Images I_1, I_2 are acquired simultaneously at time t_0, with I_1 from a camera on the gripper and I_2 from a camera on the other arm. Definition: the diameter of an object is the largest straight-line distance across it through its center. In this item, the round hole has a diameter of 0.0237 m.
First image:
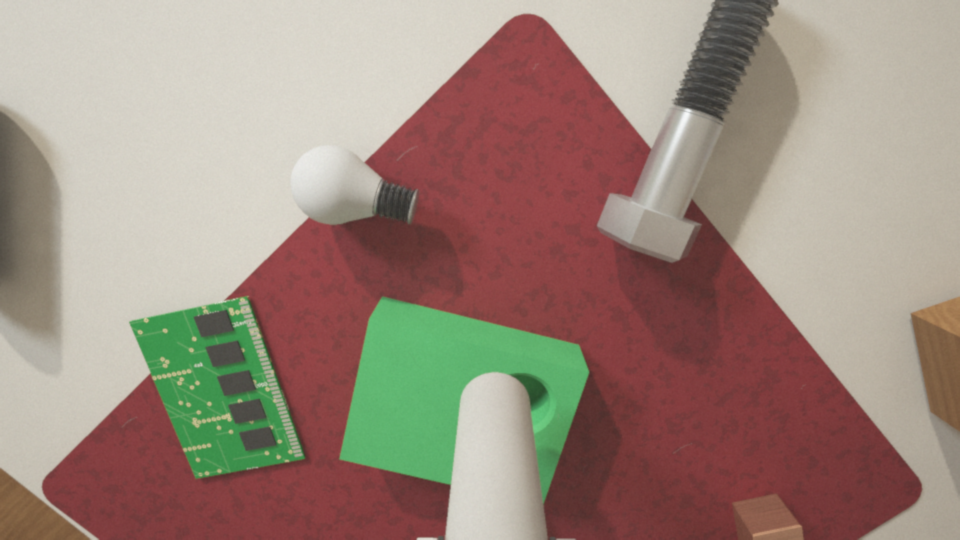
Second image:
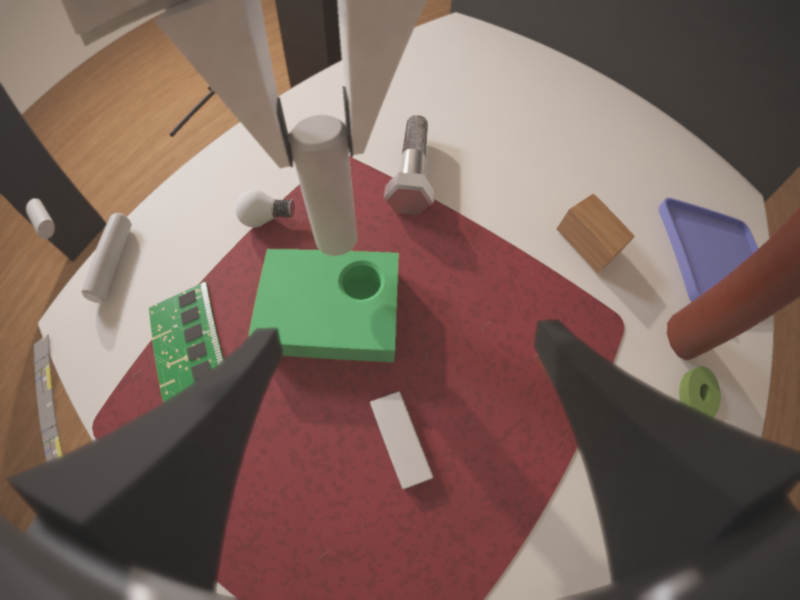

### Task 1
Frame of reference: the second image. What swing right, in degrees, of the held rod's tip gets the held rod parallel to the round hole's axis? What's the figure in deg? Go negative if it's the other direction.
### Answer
0

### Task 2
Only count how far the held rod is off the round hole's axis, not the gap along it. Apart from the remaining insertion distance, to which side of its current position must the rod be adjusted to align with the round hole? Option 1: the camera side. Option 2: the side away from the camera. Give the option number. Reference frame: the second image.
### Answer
1

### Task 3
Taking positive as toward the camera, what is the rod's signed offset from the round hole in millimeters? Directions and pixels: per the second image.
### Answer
-15.0 mm
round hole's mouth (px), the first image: [520, 405]
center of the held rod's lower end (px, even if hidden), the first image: [495, 400]
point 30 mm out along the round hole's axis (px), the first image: [524, 452]
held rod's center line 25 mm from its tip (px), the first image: [495, 445]
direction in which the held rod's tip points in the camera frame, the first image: [0.02, -0.28, 0.96]
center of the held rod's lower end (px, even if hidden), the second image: [336, 240]
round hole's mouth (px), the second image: [361, 280]
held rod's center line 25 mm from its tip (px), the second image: [331, 212]
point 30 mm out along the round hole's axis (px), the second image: [357, 253]
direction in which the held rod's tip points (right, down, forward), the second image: [-0.04, 0.42, 0.91]
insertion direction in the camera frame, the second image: [-0.04, 0.42, 0.91]
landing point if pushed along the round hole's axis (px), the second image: [341, 261]
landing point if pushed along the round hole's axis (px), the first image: [494, 369]
